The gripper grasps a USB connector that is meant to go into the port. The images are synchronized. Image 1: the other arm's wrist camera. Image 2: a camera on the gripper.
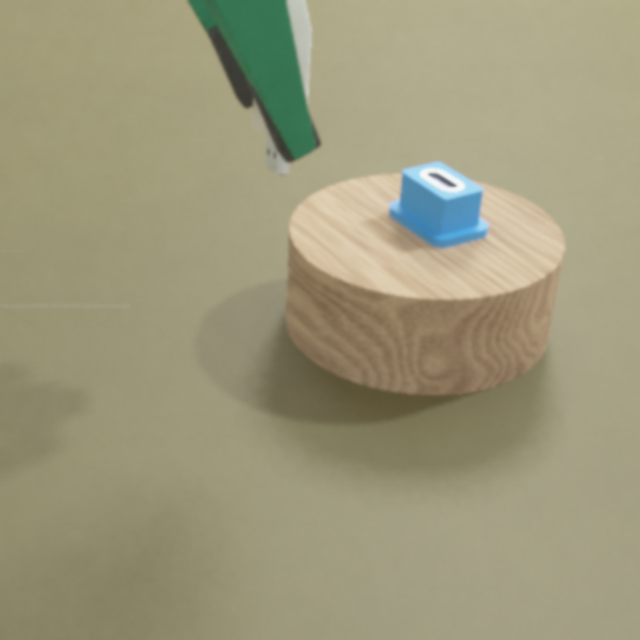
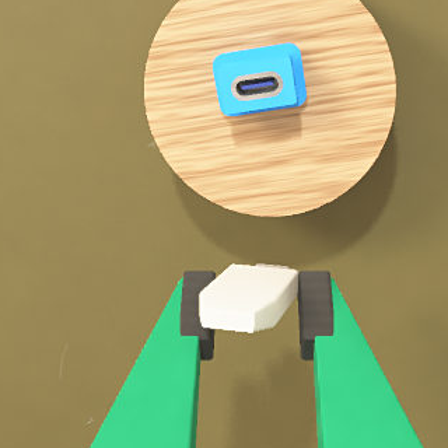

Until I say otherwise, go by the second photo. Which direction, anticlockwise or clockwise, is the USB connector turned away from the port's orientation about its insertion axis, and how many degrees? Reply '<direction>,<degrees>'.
clockwise,10
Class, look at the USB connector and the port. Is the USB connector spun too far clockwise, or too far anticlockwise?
clockwise
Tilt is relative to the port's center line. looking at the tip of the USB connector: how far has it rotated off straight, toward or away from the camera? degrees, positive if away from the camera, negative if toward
+3°
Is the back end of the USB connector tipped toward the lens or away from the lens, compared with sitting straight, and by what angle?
Toward the lens, 3°
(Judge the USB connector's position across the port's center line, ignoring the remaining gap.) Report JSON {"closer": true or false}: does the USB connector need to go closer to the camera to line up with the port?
{"closer": true}
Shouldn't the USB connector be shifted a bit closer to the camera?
Yes
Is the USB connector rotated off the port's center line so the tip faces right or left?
right
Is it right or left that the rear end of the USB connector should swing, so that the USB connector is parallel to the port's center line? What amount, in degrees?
right, 12°
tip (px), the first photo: [277, 170]
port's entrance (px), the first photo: [442, 180]
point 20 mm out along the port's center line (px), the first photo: [453, 86]
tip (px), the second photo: [272, 270]
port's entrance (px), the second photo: [257, 86]
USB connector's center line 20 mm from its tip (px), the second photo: [247, 298]
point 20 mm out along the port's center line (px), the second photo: [249, 102]
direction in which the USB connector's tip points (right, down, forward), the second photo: [0.25, -0.24, 0.94]
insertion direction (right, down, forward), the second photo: [0.05, -0.34, 0.94]
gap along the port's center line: 9.1 mm
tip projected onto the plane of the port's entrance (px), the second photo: [274, 255]
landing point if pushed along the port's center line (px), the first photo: [275, 214]
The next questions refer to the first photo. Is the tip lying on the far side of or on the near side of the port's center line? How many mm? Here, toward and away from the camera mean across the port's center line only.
near side, 20.0 mm
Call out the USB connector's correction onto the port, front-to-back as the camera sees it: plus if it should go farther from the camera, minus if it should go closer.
+20.0 mm
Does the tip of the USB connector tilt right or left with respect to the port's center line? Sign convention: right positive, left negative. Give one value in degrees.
0
